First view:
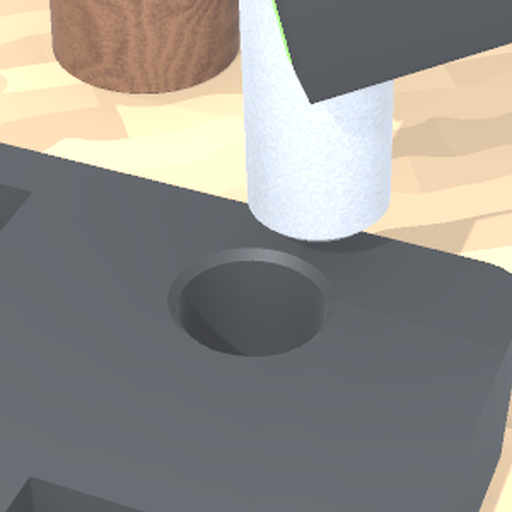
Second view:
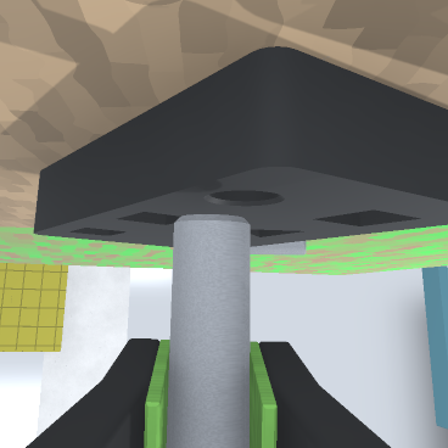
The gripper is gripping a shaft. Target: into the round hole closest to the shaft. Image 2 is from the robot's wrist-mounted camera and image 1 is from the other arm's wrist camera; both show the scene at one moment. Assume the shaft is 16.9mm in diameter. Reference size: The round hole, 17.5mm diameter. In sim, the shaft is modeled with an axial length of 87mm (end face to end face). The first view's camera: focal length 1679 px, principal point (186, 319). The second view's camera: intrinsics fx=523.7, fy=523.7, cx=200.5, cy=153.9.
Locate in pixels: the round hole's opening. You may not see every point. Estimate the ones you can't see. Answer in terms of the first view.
(251, 300)
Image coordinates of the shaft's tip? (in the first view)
(318, 204)
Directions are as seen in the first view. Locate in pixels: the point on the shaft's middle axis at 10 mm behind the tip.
(318, 135)
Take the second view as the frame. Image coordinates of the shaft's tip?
(212, 217)
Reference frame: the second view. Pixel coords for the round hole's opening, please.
(244, 198)
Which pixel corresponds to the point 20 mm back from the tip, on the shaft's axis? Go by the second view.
(210, 311)
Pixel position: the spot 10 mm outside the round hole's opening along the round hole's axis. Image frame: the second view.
(244, 240)
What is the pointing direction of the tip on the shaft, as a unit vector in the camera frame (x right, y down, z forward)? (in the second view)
[0.02, -0.97, 0.22]
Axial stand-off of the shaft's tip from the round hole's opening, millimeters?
6.4 mm
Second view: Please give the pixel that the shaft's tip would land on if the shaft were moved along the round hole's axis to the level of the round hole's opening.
(212, 189)
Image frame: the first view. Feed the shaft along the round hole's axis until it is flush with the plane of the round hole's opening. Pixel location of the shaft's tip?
(316, 247)
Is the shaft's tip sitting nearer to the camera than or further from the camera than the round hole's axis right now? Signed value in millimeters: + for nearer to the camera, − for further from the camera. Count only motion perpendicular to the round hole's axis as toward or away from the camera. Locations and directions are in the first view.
-10.4
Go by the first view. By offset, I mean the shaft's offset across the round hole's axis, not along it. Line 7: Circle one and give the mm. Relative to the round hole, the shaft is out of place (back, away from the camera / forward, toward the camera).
Back, away from the camera, 10.4 mm
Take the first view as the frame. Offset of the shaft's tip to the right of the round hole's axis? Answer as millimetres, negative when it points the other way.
7.4
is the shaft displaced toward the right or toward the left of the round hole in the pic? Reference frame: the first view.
toward the right
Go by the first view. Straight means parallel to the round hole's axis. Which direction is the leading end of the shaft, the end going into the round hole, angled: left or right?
right
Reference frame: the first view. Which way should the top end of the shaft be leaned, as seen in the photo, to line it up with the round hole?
Right
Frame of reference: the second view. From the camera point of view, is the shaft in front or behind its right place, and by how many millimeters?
In front, 10.4 mm
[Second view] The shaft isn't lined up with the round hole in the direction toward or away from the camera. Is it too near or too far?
Too near
